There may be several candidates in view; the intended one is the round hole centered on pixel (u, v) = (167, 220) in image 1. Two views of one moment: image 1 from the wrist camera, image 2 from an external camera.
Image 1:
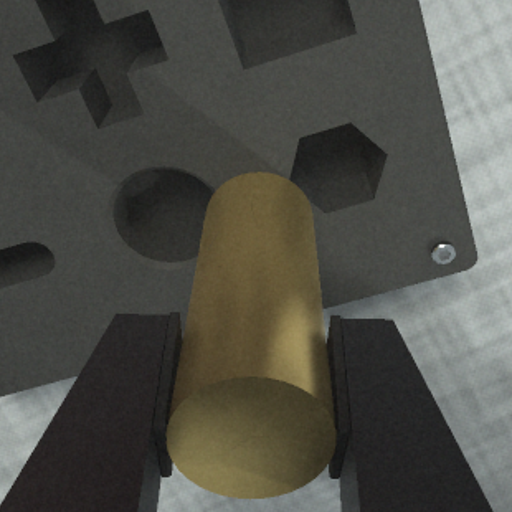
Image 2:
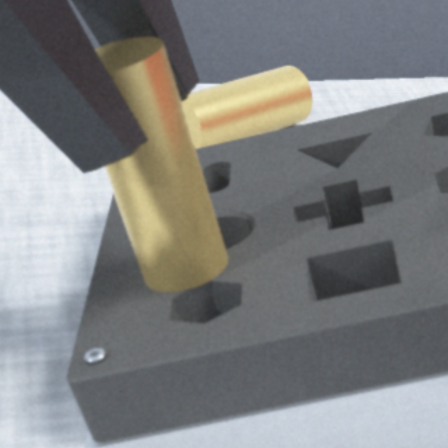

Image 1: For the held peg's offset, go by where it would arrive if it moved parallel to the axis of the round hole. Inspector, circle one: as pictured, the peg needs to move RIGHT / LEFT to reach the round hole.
Left
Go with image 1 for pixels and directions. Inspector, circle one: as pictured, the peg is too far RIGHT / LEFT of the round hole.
Right
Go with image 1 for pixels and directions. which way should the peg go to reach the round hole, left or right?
left
